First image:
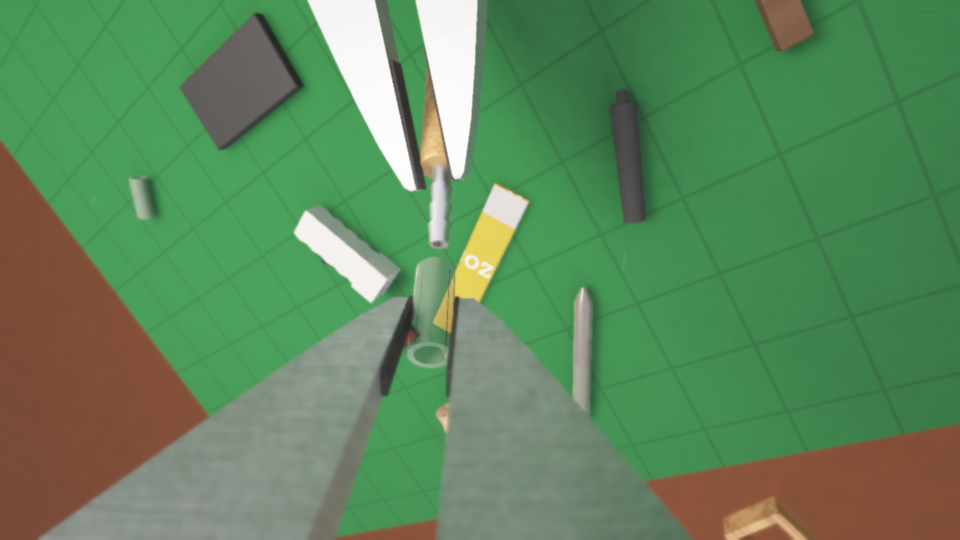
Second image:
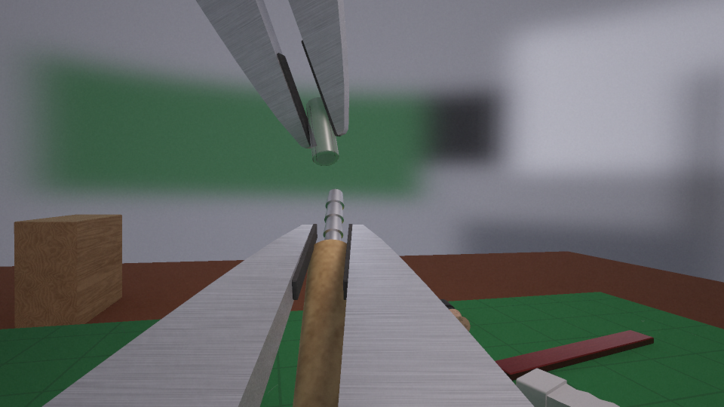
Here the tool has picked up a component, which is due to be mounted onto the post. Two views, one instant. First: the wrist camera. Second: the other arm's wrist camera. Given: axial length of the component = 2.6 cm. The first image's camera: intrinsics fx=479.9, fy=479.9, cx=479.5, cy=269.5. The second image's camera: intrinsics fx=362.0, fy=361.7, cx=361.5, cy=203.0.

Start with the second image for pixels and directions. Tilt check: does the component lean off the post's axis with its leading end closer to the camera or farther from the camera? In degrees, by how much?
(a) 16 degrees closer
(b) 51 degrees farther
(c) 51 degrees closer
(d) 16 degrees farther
d
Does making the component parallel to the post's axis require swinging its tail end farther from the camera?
Yes
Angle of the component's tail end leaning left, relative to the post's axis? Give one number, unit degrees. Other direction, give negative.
+11
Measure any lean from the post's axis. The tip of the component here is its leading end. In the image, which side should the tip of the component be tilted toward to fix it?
Left
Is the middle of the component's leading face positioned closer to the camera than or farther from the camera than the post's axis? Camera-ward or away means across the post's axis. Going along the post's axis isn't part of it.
Closer
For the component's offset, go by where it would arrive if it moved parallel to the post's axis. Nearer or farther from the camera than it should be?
nearer
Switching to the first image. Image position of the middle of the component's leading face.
x=436, y=270
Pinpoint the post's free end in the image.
x=439, y=244
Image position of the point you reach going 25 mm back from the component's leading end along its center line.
x=430, y=350
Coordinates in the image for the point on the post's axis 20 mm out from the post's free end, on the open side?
x=435, y=310
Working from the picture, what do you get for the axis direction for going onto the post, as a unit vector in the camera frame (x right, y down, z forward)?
[0.01, -0.91, 0.42]
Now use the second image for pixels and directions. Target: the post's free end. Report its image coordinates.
x=335, y=194
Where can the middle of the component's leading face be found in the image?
x=325, y=158
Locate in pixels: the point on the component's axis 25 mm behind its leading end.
x=318, y=108
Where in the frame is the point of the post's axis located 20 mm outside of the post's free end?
x=337, y=159
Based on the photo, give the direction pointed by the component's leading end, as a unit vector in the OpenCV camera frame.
[0.16, 0.88, -0.44]
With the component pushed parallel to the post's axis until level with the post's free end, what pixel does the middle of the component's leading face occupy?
x=324, y=180
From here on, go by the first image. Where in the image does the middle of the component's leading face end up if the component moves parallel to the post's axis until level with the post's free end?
x=438, y=230
